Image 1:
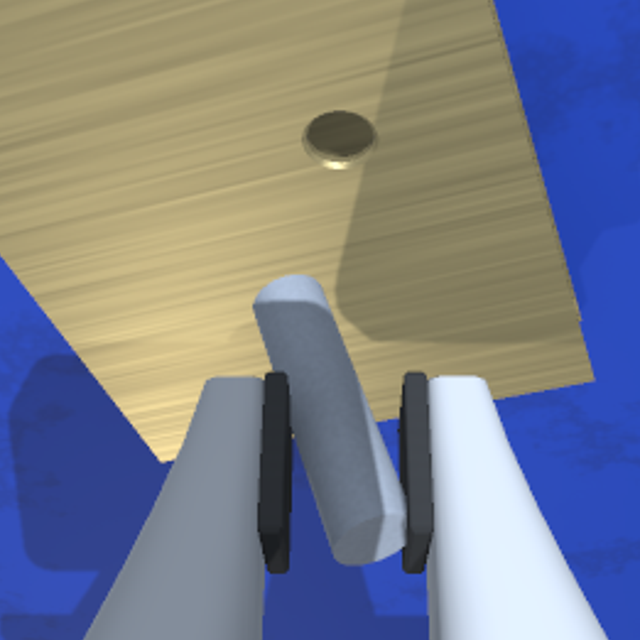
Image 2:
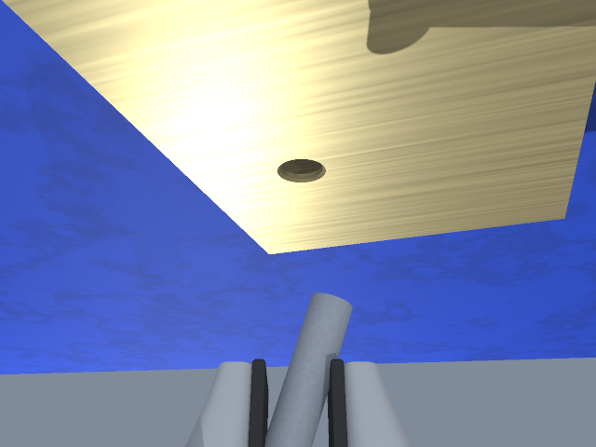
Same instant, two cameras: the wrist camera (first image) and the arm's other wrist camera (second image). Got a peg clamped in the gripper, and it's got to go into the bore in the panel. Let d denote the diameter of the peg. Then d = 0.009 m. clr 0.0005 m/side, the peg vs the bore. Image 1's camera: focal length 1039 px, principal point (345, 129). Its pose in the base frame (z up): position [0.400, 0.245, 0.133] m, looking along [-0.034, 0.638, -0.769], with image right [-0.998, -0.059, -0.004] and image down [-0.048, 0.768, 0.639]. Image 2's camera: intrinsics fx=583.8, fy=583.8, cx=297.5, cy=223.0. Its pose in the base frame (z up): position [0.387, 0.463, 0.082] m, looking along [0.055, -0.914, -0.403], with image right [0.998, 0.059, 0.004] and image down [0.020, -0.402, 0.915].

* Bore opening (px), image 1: (340, 140)
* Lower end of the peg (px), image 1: (288, 300)
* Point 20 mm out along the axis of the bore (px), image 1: (338, 237)
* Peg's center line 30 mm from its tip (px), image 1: (365, 512)
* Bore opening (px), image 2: (301, 171)
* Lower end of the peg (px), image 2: (332, 301)
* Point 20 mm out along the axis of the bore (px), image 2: (302, 251)
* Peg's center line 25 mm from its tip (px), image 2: (295, 420)
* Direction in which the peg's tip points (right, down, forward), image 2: [0.31, -0.87, 0.39]
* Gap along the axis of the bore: 31 mm
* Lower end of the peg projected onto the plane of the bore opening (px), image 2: (328, 171)
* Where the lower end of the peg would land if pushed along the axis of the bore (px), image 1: (297, 138)
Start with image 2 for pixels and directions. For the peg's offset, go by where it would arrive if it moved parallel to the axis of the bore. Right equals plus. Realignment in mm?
-6 mm
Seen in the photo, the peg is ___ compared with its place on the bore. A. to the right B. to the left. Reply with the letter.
A
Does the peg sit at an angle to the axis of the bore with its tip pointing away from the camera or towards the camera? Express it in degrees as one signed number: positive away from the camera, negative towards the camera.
1
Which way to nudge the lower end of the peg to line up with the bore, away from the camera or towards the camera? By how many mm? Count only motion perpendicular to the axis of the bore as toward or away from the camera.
Towards, 1 mm
